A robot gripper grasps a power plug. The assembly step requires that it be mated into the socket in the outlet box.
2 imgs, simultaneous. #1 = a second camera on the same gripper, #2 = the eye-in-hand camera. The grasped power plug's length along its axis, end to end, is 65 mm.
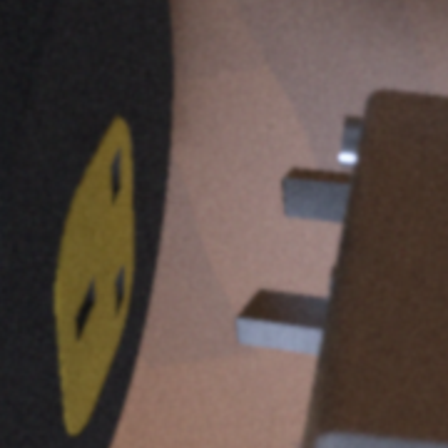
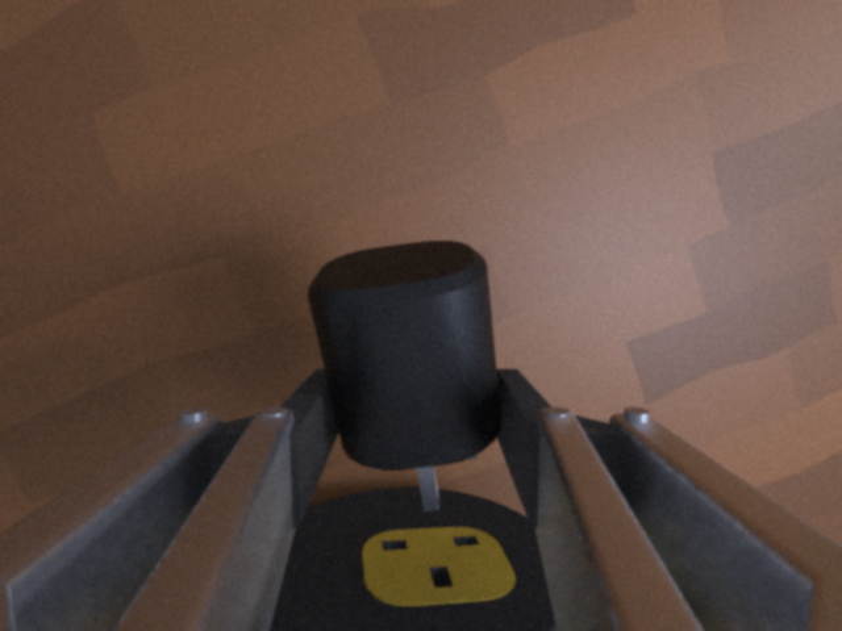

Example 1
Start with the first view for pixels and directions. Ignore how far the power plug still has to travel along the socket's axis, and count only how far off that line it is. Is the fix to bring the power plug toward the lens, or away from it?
Away from the lens, 2.2 mm.
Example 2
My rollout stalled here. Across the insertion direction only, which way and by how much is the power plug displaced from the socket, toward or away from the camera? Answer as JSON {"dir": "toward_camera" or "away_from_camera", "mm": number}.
{"dir": "toward_camera", "mm": 2.2}
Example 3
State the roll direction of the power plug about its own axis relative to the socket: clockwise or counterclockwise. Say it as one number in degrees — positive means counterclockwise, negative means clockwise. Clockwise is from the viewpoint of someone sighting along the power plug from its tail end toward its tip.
-8.7
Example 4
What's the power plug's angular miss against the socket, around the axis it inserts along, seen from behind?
8.7 degrees clockwise
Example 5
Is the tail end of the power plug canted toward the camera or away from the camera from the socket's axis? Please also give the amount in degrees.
Toward, 17.3°
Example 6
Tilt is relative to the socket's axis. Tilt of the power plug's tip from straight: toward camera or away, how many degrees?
Away, 17.3°
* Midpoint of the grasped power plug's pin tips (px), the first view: (267, 288)
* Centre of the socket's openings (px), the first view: (100, 275)
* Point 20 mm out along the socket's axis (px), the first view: (237, 293)
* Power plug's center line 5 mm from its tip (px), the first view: (299, 292)
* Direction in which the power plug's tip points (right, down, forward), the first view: [-0.96, -0.10, 0.26]
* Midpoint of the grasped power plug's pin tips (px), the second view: (430, 482)
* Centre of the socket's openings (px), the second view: (436, 561)
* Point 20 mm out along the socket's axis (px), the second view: (438, 495)
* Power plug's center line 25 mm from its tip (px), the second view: (418, 407)
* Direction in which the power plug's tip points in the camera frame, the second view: [0.13, 0.91, 0.39]
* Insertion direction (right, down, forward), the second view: [-0.03, 0.99, 0.15]
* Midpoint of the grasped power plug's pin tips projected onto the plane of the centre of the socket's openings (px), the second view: (428, 563)
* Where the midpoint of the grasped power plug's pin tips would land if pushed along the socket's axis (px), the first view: (98, 266)
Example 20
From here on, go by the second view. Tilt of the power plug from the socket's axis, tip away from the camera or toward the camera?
Away
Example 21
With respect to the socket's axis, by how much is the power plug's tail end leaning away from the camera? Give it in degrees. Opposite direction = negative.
-15.1
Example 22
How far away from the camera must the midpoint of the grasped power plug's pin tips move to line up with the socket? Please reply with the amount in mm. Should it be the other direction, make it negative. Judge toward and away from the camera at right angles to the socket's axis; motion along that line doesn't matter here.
1.3
